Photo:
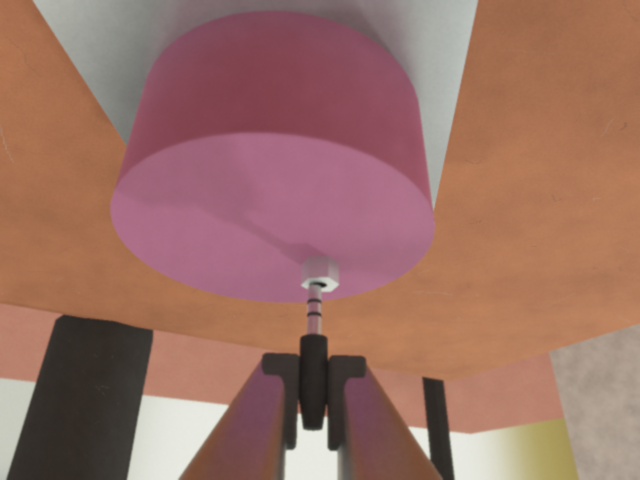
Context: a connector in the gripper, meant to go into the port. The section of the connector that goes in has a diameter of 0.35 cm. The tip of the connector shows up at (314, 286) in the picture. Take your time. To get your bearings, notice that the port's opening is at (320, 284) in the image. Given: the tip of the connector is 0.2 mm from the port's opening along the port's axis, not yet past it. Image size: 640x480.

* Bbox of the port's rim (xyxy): [312, 281, 327, 288]
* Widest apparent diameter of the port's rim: 15 px
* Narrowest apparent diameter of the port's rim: 6 px
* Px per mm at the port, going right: 4.0
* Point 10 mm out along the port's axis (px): (319, 322)
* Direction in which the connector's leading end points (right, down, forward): [0.01, -0.83, 0.56]
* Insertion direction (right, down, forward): [0.02, -0.86, 0.51]
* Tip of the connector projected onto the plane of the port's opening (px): (314, 285)
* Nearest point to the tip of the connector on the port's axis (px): (320, 285)
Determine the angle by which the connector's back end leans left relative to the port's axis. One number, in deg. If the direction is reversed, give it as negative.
0
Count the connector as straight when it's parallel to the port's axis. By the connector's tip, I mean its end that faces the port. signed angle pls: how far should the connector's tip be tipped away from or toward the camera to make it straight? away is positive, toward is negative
-3°
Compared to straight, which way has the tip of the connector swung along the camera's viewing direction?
Away from the camera
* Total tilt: 3 deg
